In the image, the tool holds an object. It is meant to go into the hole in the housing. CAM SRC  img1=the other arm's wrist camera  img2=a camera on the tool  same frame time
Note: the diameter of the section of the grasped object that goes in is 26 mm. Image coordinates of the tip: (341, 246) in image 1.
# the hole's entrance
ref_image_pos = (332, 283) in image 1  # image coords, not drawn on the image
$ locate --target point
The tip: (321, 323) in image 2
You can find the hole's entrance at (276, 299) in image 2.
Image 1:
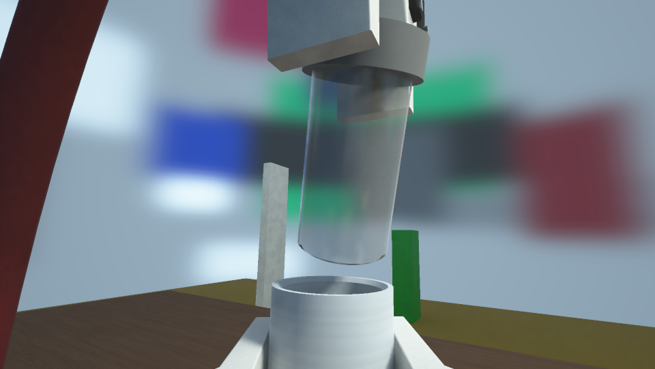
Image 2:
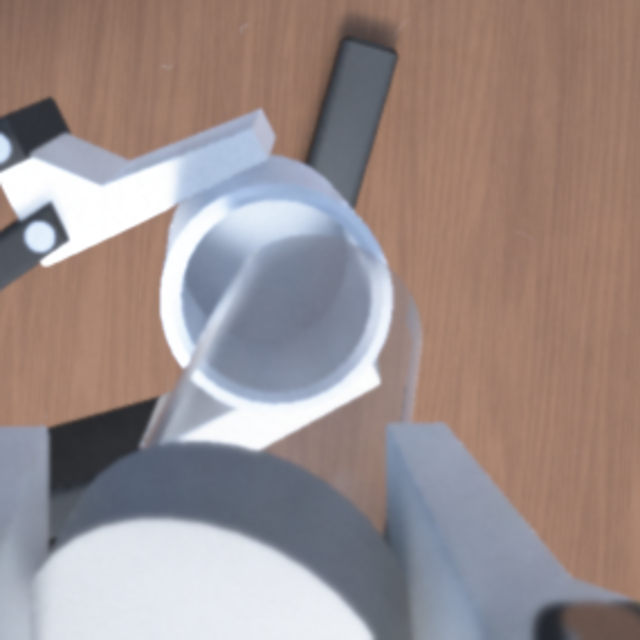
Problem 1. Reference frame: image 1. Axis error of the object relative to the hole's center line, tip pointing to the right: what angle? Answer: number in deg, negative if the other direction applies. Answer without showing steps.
-5
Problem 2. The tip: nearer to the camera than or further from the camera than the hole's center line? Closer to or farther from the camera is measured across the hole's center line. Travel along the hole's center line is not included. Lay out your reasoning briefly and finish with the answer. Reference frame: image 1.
Image 1: tip at (341, 246), hole at (332, 283)
Image 2: tip at (321, 323), hole at (276, 299)
Let g be the gap along the axis, d the offset away from image 1's camera, and s the offset to the right in image 1
s ≈ 2.5 mm
In image 1 it looks 10.4 mm out along the axis: 0.99 g + 0.15 d = 10.4
In image 2 it looks 4.6 mm across the axis (right is positive): 0.99 d + 0.13 s = 4.6
Solving: g = 9.9 mm, d = 4.3 mm
Answer: Further
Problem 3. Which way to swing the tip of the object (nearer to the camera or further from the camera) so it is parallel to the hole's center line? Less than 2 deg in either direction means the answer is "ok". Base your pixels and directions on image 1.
Nearer
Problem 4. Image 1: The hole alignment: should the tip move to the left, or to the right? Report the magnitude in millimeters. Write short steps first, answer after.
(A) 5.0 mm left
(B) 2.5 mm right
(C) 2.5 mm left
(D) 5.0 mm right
Tip at (341, 246), hole at (332, 283)
Gap along the axis ≈ 9.8 mm
Pushed straight in, it lands at (341, 281)
Its miss has a component of 9.0 px to the right
Scale that way ≈ 3.59 px/mm
Offset = 9.0 / 3.59 = 2.5 mm
Answer: C
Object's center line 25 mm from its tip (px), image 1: (351, 161)
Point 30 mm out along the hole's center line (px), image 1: (334, 175)
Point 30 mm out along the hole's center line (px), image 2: (299, 373)
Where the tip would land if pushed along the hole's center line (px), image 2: (312, 302)
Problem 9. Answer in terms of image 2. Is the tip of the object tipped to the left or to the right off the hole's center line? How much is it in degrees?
20 deg right
